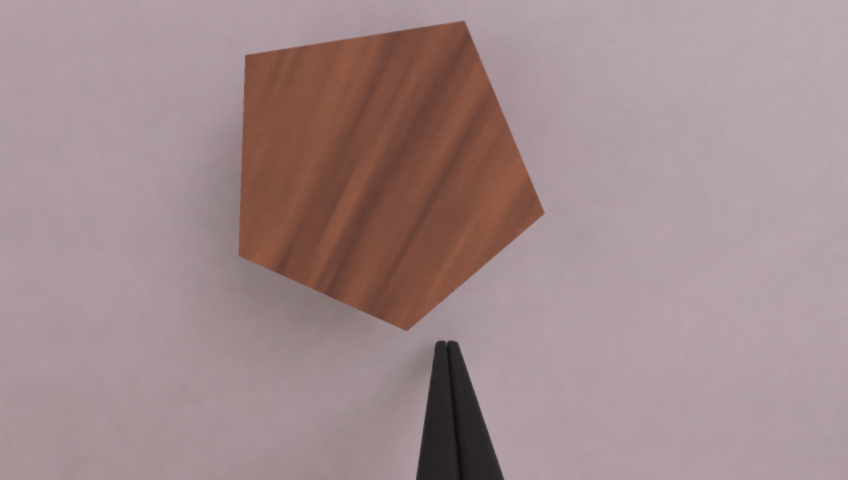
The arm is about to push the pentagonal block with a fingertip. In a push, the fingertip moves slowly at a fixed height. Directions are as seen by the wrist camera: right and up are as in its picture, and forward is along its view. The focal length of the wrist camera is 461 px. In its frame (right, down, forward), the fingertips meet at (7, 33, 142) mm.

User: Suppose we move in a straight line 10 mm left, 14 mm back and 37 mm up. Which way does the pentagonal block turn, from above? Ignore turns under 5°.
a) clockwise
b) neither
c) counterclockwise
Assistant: b

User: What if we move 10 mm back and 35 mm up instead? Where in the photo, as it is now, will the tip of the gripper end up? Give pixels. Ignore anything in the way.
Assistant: (448, 234)
